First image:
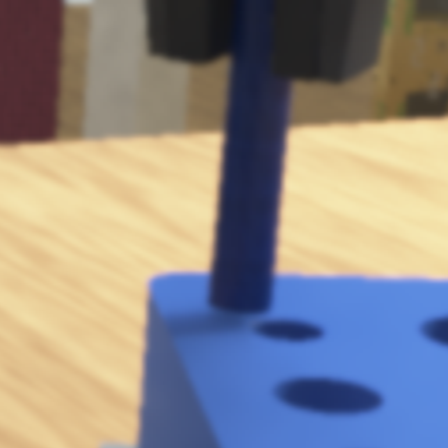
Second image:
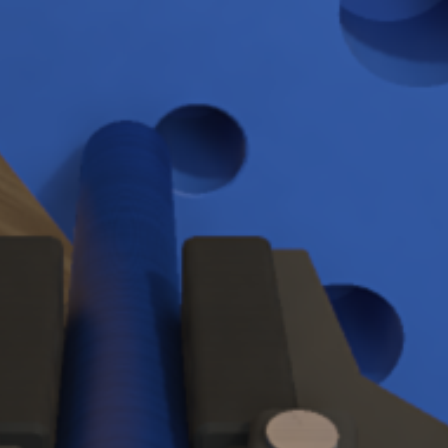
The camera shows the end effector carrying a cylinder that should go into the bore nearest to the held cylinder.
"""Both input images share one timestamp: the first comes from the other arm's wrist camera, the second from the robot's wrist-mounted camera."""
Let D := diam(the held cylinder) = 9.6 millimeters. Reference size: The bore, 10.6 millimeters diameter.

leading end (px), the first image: (239, 305)
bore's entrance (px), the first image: (287, 329)
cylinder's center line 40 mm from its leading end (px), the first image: (264, 37)
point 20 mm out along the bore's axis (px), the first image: (297, 196)
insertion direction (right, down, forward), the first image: [-0.06, 0.98, 0.18]
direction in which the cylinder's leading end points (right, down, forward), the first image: [-0.08, 0.99, 0.12]
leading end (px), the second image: (126, 162)
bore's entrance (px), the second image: (196, 151)
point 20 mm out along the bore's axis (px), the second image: (206, 239)
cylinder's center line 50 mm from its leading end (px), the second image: (122, 411)
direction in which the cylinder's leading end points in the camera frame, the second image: [0.01, -0.26, 0.97]
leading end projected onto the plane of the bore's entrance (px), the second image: (126, 154)
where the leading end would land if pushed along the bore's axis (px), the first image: (238, 320)
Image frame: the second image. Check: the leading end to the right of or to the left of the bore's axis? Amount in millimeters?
left, 7.7 mm
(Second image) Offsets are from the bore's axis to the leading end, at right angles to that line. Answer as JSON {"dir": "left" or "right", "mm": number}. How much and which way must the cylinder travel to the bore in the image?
{"dir": "right", "mm": 7.7}
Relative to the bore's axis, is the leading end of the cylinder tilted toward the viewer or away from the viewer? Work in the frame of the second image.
away
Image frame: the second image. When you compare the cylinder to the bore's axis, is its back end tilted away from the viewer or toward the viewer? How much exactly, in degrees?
toward, 4 degrees
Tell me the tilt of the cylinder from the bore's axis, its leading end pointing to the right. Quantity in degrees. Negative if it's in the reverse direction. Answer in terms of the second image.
0
